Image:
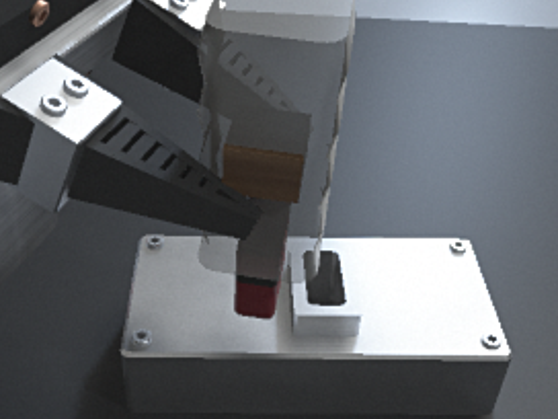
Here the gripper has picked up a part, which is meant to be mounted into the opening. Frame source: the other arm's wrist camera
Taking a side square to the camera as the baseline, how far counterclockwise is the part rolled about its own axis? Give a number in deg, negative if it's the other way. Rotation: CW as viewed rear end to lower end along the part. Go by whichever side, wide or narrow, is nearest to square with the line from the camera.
-5
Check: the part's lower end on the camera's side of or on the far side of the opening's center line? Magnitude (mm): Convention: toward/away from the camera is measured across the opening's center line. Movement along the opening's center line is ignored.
16.3 mm to the camera's side
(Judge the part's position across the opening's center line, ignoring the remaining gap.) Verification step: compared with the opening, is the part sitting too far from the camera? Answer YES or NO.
NO
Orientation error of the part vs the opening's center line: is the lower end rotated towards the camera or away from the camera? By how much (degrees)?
4° away
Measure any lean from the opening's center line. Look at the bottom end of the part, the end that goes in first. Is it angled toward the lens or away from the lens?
away
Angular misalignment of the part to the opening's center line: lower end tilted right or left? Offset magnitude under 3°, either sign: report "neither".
neither
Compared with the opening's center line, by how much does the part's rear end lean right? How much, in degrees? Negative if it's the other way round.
+2
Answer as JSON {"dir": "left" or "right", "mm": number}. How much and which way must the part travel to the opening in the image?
{"dir": "right", "mm": 17.2}
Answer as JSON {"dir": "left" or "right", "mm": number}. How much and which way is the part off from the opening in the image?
{"dir": "left", "mm": 17.2}
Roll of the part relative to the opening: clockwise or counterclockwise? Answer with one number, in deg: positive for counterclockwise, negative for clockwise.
-9
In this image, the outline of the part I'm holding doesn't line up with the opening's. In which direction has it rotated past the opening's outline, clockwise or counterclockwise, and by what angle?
Clockwise, 9°.
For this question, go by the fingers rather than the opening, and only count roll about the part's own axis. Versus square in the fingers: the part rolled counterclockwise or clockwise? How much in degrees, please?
11° counterclockwise
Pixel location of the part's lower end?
(259, 286)
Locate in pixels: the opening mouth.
(323, 277)
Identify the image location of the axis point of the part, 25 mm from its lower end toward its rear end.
(265, 213)
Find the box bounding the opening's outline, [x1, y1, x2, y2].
[302, 250, 347, 305]
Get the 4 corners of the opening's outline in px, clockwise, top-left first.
(302, 250), (338, 251), (347, 305), (307, 305)
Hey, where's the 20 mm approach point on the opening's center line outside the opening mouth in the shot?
(330, 220)
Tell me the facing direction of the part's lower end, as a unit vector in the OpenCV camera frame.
[-0.06, 0.72, 0.69]
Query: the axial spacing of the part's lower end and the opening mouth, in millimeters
9.1
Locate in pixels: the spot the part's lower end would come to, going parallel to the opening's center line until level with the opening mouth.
(258, 311)
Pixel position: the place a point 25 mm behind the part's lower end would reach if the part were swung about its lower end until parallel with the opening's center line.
(263, 208)
